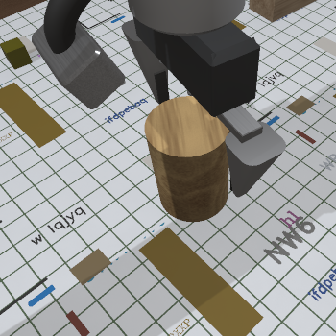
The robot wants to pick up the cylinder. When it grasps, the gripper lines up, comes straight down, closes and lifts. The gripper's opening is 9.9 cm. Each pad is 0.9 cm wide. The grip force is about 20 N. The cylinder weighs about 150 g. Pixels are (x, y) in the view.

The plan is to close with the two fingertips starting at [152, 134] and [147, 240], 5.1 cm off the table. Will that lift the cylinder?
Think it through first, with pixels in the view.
Way in: clear.
The fingers overlap it by 3.3 cm from their tips.
They only catch its edge, so the first finger pushes it aside.
Answer: No
